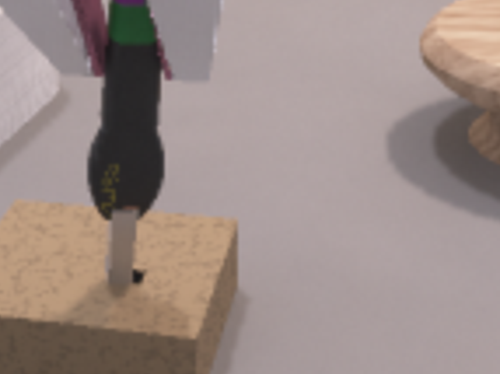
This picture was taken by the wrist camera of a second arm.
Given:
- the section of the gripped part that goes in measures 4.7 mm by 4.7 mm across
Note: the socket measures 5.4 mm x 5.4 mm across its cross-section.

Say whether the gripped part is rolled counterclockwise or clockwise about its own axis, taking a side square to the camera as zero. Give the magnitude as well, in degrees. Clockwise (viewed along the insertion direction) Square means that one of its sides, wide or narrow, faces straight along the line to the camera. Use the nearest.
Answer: Can't tell exactly from this view: somewhere between 27° clockwise and 40° counterclockwise. I'd look again from closer, or from another side.
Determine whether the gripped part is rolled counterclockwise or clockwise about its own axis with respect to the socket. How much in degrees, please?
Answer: Unclear from this view: probably between 18° clockwise and 49° counterclockwise. A closer look or another angle would help.
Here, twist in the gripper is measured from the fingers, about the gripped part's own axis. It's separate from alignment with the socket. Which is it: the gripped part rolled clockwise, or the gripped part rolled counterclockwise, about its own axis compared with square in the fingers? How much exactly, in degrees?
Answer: Unclear from this view: somewhere between 17° clockwise and 49° counterclockwise. A closer look or another angle would help.
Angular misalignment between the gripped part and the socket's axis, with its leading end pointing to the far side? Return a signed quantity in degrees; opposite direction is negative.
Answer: 11
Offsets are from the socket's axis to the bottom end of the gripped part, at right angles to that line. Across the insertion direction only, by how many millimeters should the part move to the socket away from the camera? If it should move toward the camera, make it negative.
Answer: +2.3 mm
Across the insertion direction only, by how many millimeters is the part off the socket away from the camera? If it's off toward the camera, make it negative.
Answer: -2.3 mm
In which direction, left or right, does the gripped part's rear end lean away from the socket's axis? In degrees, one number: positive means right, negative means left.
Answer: 5
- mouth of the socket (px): (130, 276)
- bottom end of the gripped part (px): (118, 277)
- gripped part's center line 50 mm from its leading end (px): (133, 59)
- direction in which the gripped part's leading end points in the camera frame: [-0.02, 0.78, 0.62]
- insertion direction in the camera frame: [0.06, 0.89, 0.45]
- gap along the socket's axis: 1.3 mm
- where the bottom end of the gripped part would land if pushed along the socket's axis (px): (118, 282)
